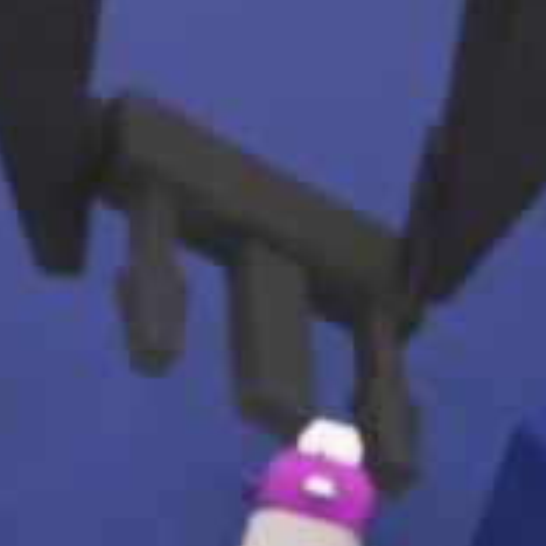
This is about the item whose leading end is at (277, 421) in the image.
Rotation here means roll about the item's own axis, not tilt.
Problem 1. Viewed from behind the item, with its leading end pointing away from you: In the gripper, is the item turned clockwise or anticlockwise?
Anticlockwise
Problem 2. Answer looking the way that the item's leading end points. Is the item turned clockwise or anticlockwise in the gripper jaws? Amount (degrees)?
Anticlockwise, 28 degrees
